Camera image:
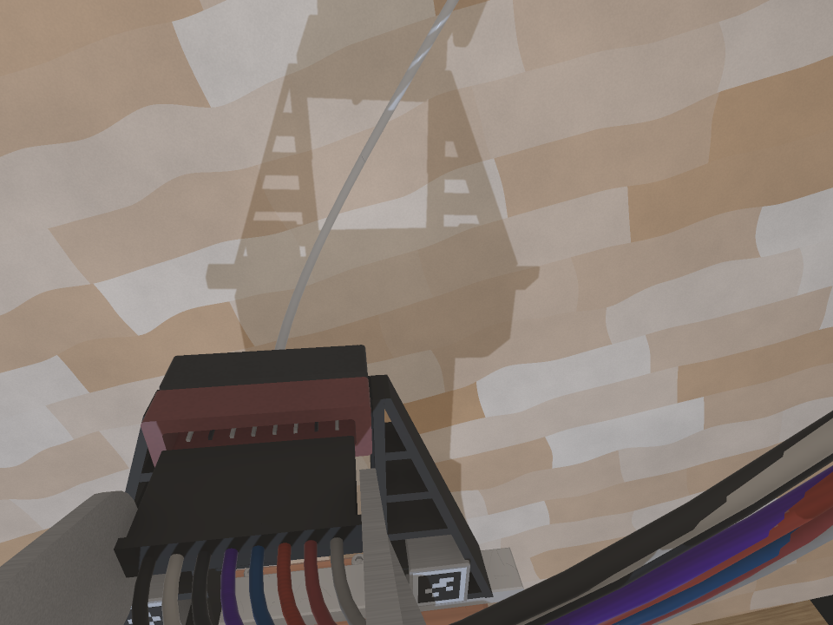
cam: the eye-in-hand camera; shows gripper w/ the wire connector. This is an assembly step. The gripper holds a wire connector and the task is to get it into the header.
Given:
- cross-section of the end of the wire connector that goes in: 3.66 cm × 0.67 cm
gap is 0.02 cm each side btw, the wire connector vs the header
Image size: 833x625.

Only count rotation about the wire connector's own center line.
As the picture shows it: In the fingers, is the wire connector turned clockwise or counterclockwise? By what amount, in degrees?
0°
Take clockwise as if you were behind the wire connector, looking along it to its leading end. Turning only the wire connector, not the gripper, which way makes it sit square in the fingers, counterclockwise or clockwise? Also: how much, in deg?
0°
